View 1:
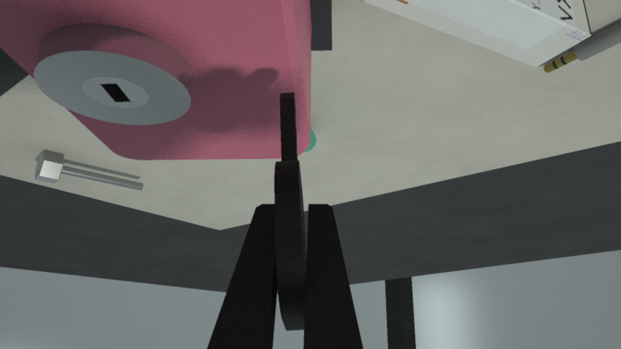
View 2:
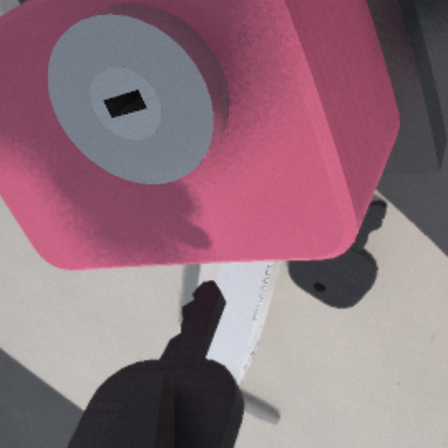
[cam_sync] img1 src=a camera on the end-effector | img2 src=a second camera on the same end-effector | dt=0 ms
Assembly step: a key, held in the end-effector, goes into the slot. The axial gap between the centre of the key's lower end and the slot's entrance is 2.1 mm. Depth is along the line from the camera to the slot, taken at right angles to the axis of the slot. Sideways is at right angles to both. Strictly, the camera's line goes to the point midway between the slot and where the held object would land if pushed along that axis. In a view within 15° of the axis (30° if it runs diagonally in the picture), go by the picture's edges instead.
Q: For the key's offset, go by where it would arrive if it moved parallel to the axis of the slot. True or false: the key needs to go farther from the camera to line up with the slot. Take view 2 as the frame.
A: False

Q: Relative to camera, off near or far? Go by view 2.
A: Far

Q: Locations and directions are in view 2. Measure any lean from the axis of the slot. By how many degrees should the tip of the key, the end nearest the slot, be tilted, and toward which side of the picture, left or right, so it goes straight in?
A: 7° to the right

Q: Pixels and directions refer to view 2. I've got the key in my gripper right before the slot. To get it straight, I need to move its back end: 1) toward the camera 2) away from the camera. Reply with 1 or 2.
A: 2

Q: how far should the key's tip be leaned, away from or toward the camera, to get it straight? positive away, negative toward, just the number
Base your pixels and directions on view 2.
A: -5°

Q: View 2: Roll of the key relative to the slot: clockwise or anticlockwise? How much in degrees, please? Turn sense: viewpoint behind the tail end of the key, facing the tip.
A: clockwise, 1°

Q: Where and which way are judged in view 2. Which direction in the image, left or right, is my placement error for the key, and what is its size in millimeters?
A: Right, 30.2 mm

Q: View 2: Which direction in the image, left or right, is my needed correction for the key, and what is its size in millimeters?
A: Left, 30.2 mm
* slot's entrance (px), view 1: (116, 92)
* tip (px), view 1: (287, 95)
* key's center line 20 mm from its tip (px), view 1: (291, 188)
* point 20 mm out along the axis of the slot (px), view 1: (100, 187)
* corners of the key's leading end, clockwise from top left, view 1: (280, 93), (294, 92), (294, 98), (281, 99)
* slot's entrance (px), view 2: (124, 104)
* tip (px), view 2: (211, 286)
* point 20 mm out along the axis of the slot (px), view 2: (44, 171)
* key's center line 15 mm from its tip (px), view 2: (185, 350)
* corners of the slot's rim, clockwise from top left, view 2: (102, 100), (138, 89), (147, 108), (112, 118)
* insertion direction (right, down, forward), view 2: [0.45, -0.71, 0.54]
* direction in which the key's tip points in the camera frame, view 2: [0.31, -0.76, 0.57]
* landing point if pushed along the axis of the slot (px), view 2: (216, 278)
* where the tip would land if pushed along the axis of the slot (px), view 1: (288, 86)

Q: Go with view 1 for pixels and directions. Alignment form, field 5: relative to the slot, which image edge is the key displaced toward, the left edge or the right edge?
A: Right edge

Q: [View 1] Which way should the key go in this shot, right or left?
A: It should go left.
